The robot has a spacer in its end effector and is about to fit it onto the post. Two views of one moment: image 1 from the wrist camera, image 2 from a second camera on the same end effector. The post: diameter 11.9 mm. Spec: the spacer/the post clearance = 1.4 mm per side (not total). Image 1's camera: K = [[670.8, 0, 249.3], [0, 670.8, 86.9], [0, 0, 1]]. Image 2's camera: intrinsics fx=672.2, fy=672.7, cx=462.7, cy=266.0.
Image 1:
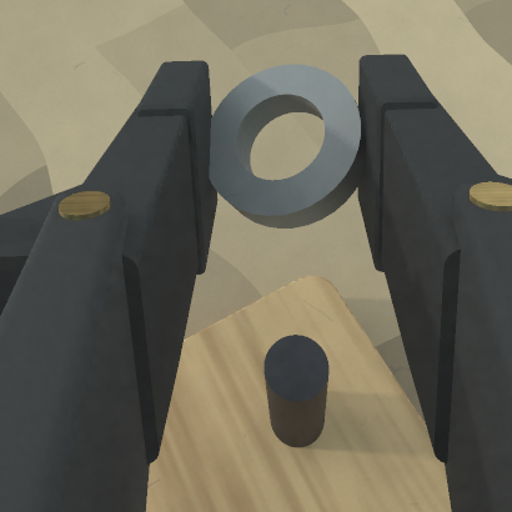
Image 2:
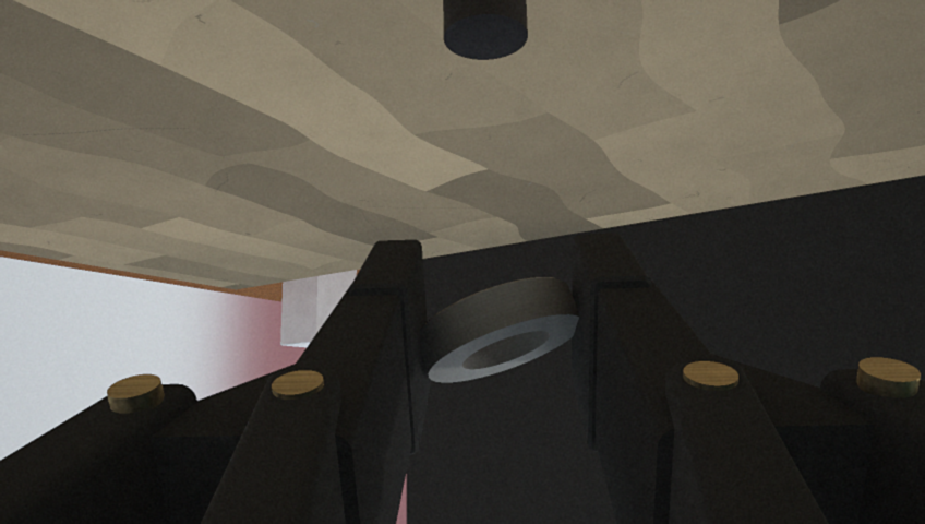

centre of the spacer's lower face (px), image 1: (292, 152)
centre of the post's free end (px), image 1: (296, 367)
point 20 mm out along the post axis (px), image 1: (295, 324)
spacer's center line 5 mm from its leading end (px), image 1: (282, 139)
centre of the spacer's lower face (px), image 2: (492, 314)
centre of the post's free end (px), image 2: (485, 38)
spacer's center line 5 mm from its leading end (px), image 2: (503, 342)
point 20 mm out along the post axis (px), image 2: (489, 173)
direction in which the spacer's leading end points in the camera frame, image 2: [-0.31, -0.87, 0.37]
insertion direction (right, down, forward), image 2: [-0.02, -0.98, 0.21]
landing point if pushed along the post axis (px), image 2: (487, 108)
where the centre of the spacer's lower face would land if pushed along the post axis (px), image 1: (293, 254)
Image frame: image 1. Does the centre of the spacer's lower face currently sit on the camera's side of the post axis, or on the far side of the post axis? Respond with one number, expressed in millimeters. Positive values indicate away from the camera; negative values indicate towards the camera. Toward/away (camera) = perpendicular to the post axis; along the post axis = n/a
22.3
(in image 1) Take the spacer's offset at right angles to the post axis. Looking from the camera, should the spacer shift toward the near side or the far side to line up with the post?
Near side
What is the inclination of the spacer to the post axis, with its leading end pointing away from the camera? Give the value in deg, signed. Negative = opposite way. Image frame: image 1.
10
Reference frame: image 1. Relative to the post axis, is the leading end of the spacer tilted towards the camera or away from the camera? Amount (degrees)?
10 deg away
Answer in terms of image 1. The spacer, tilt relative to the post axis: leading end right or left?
right
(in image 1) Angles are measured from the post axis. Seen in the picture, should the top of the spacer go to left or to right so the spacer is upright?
right
